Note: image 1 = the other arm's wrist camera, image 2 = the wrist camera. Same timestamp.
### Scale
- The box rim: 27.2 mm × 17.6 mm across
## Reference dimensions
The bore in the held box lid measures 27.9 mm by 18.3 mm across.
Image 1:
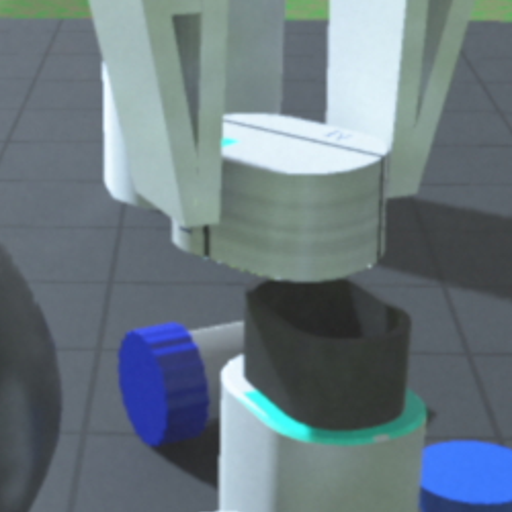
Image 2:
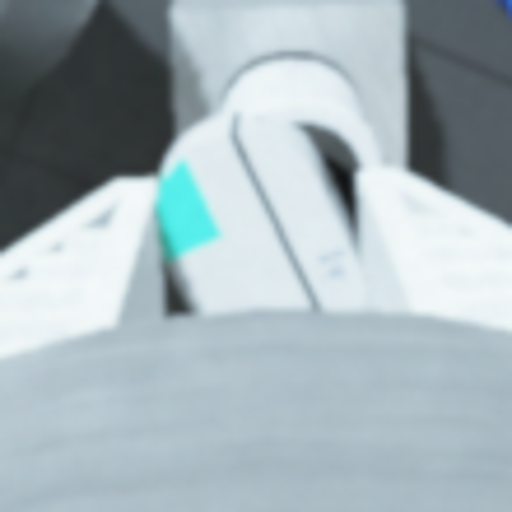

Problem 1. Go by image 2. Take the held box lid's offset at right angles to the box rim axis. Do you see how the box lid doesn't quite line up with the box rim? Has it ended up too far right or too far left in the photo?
It's ended up too far left.
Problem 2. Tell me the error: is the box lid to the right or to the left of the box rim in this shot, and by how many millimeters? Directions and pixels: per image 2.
To the left, 5 millimeters
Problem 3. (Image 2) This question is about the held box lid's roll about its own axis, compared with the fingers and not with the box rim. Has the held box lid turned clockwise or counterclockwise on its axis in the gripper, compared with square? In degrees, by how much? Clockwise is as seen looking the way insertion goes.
23° counterclockwise
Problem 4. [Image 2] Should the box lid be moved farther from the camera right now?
Yes
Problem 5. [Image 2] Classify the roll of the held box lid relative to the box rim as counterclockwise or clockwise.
counterclockwise
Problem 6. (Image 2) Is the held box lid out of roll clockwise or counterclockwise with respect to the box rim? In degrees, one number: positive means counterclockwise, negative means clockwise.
+23
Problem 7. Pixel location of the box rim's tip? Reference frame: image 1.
(325, 304)
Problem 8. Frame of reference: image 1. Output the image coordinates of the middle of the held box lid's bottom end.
(276, 245)
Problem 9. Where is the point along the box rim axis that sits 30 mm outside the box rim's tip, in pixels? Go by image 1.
(337, 87)
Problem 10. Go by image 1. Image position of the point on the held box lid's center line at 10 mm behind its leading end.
(276, 174)
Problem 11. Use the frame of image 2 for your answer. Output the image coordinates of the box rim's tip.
(305, 241)
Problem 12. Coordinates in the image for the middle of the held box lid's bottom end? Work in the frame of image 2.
(261, 226)
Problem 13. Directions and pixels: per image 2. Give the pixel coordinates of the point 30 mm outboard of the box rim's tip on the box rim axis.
(316, 314)
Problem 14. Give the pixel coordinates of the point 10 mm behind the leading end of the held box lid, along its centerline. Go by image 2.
(260, 247)
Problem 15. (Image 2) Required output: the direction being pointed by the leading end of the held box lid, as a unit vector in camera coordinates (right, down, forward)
[-0.05, -0.18, 0.98]
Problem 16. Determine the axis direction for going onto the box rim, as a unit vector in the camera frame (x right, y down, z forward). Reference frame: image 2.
[-0.08, -0.18, 0.98]
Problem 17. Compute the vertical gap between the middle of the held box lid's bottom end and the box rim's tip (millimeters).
8
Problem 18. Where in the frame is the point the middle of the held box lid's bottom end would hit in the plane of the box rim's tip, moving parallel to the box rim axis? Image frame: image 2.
(261, 210)
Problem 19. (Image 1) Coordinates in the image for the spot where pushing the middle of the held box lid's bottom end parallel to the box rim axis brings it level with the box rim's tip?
(274, 299)
